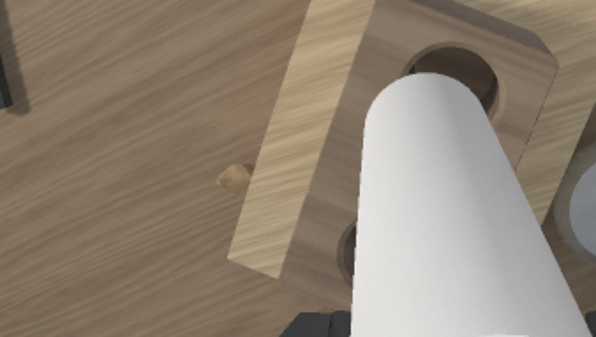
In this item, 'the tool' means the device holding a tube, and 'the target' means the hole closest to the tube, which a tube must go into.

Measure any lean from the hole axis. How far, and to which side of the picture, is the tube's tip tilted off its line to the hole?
6° to the left

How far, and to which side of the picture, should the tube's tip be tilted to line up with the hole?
6° to the right

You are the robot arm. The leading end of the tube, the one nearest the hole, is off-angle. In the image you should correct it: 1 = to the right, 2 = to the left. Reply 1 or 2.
1

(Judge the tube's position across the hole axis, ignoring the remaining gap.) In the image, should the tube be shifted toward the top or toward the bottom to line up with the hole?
Toward the bottom

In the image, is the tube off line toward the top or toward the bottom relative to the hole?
Toward the top

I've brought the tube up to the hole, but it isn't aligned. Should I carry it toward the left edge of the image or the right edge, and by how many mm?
The right edge, 4.5 mm

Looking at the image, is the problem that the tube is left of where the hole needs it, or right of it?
It's left of it.

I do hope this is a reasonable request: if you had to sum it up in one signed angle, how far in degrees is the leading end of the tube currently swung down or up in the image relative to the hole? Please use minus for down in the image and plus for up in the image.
+3°
